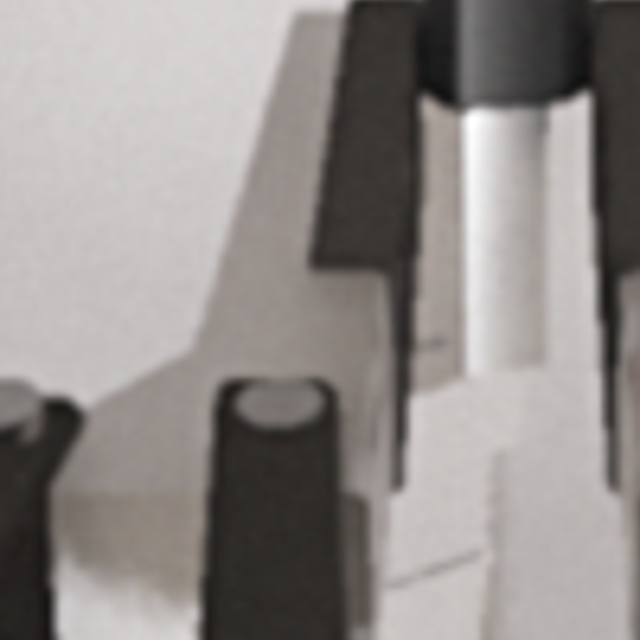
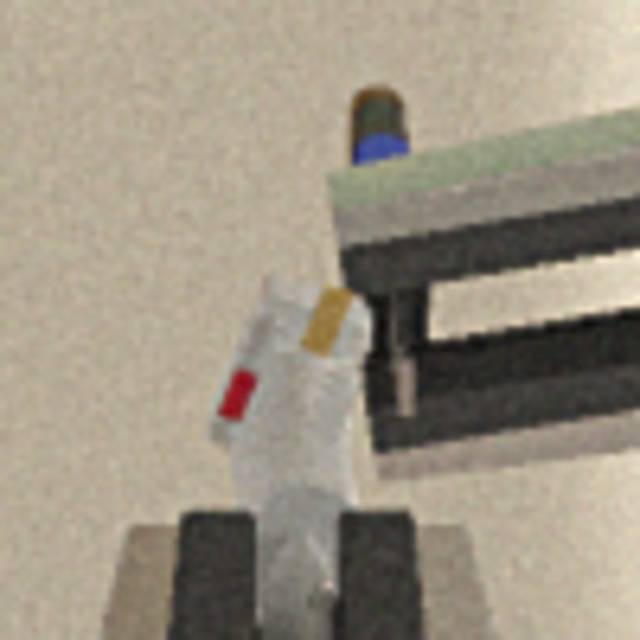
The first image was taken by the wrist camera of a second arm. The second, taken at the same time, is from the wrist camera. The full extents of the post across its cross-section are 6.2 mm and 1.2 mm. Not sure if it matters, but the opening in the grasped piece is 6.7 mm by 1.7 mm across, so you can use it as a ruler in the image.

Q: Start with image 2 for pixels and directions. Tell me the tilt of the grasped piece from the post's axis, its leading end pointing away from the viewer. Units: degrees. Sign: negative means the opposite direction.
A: +2

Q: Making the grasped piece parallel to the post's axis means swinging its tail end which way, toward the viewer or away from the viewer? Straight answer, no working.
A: away

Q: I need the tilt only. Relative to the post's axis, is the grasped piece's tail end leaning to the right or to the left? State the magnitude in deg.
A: right, 1°

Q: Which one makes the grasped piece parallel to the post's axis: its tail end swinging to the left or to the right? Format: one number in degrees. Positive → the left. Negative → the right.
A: +1

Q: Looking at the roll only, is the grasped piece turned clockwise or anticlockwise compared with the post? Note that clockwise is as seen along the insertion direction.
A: clockwise

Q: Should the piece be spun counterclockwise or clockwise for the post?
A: Counterclockwise

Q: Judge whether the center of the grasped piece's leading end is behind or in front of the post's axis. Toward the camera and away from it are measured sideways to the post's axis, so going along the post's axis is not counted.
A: in front
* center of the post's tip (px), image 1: [505, 366]
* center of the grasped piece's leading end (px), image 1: [411, 350]
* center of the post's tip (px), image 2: [405, 389]
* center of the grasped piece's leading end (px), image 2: [289, 358]
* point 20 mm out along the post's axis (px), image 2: [414, 467]
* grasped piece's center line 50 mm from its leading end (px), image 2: [294, 564]
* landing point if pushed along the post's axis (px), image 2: [289, 337]
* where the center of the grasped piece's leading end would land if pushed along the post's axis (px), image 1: [410, 286]

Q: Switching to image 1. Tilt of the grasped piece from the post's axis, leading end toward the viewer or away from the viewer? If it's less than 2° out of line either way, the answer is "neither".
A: neither

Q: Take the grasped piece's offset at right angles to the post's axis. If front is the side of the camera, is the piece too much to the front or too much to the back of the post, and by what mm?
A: Too much to the back, 11 mm.
